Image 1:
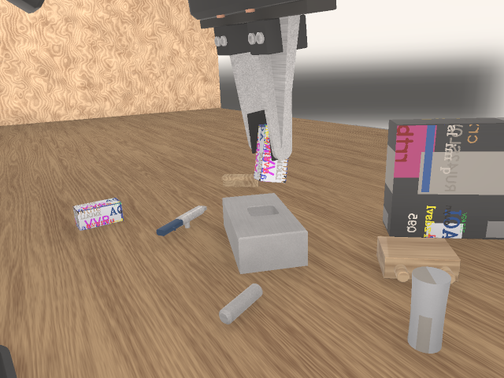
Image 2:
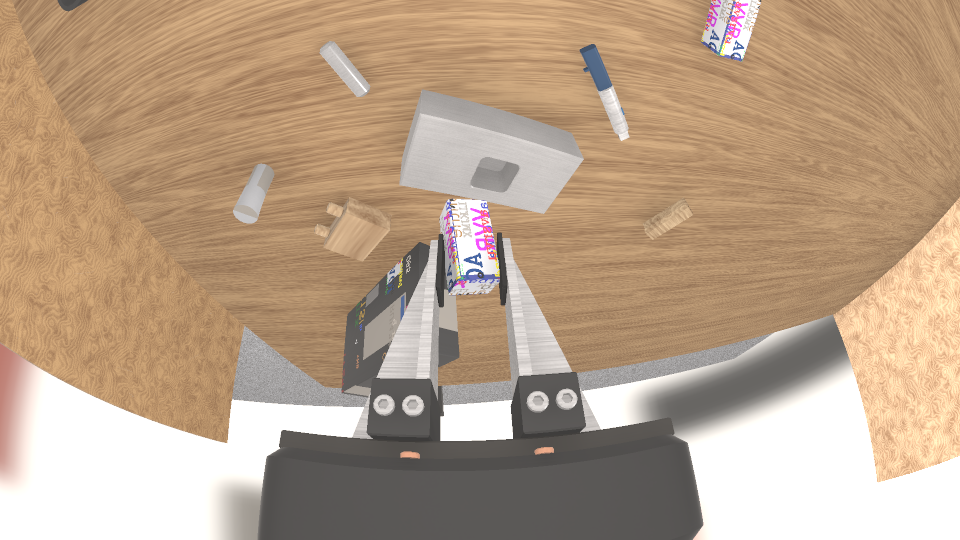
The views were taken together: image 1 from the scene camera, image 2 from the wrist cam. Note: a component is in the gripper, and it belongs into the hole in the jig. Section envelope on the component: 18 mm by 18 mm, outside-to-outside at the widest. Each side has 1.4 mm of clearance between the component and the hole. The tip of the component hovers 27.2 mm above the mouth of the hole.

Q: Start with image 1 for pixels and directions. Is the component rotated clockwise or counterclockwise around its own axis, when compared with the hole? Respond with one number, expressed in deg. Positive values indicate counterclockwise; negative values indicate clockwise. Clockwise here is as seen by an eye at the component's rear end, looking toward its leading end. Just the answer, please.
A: 4

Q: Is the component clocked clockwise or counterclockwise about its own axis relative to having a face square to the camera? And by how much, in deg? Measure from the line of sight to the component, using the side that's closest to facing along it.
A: 18° counterclockwise

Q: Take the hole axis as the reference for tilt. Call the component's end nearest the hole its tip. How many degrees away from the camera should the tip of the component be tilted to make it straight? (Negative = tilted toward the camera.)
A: 10°

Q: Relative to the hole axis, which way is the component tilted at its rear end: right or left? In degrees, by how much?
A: 7° right

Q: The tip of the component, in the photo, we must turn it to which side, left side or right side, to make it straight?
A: right

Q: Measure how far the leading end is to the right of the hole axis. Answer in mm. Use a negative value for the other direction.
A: 5.3

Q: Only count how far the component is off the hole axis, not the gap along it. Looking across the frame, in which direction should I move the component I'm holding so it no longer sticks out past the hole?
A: To the left.

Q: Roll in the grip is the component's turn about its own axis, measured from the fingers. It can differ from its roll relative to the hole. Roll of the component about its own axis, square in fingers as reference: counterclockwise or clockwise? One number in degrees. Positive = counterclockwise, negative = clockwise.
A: -18

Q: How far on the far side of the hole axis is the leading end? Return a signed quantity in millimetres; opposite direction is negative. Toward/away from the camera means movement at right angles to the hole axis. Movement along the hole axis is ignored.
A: -17.6
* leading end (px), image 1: (269, 180)
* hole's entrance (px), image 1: (262, 210)
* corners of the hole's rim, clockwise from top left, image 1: (246, 207), (273, 204), (280, 213), (251, 216)
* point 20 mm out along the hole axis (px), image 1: (261, 183)
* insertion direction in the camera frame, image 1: [0.04, 0.96, 0.29]
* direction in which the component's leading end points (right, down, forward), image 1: [-0.09, 0.99, 0.12]
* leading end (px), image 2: (462, 210)
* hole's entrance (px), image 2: (494, 176)
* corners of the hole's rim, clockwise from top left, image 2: (483, 156), (521, 166), (505, 194), (468, 186)
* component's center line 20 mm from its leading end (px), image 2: (468, 251)
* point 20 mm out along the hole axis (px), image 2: (499, 204)
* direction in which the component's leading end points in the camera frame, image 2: [-0.16, -0.92, 0.36]
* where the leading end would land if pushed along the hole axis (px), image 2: (459, 170)
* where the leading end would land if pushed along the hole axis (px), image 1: (270, 218)

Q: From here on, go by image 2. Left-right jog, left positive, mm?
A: -17.1 mm

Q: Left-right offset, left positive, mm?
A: 17.1 mm
